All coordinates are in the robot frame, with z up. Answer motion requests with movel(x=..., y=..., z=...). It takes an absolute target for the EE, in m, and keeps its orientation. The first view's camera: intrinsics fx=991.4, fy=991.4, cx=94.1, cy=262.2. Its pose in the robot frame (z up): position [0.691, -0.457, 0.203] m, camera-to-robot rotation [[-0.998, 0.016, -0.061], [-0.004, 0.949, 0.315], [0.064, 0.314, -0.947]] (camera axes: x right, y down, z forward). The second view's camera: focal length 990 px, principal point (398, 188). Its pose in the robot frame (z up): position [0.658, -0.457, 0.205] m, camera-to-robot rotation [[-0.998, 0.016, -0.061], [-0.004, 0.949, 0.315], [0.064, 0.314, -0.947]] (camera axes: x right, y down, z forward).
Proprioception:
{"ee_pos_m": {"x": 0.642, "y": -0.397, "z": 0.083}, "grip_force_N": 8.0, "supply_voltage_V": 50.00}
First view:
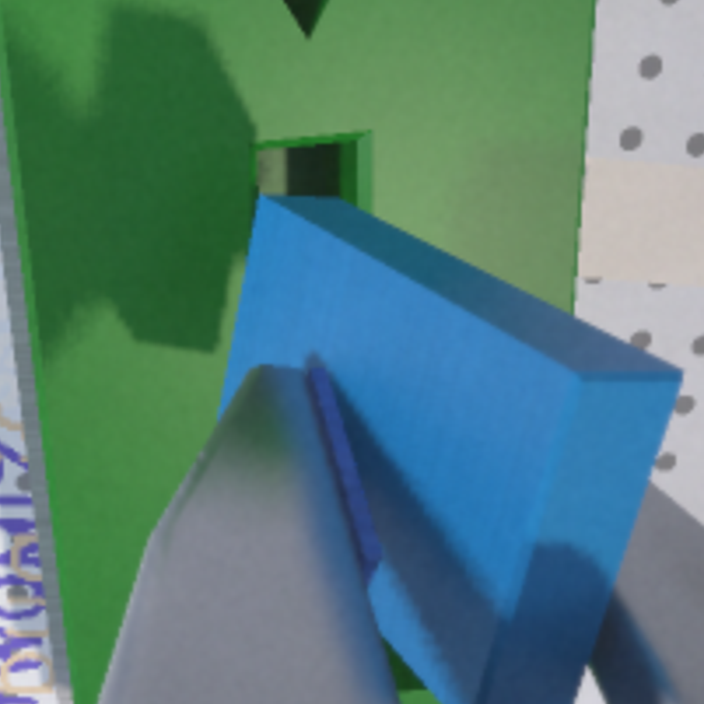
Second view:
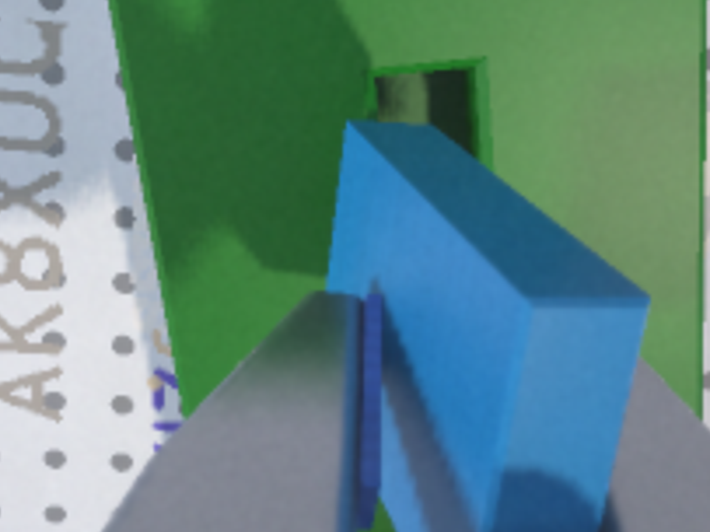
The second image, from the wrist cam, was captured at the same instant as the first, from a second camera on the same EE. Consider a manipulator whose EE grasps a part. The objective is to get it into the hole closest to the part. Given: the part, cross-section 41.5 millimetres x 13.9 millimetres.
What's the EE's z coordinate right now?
0.083 m
